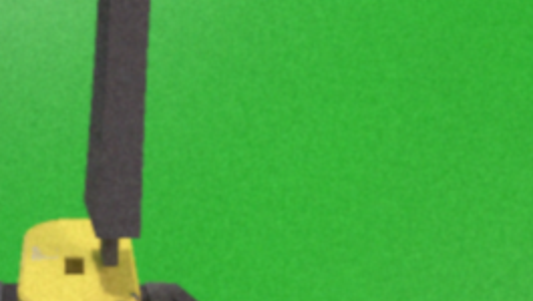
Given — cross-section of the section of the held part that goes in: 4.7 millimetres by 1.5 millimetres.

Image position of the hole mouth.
[74, 265]
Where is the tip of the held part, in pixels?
[108, 259]
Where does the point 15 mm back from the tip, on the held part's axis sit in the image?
[115, 123]
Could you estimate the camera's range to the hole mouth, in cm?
10.8 cm
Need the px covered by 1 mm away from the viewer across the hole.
3.3
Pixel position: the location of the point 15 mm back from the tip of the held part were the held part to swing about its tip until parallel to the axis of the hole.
[113, 123]
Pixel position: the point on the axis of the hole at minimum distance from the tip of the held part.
[74, 258]
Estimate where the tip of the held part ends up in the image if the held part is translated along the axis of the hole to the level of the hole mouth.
[108, 265]
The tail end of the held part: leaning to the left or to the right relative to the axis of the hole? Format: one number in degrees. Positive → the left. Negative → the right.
-0.8
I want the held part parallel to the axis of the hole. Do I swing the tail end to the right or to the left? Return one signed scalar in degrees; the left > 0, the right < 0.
+0.8
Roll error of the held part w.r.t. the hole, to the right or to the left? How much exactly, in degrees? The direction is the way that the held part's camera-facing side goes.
right, 4.6°
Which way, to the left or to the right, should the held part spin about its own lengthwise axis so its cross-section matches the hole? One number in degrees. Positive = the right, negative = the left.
-4.6
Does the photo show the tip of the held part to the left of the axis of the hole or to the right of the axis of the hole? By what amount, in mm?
right, 3.7 mm
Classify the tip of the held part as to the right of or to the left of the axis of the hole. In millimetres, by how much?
right, 3.7 mm
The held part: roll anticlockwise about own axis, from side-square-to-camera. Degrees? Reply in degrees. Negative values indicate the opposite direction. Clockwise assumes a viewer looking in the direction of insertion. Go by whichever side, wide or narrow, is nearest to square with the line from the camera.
+8.0
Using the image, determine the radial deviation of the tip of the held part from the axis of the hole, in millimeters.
3.7 mm
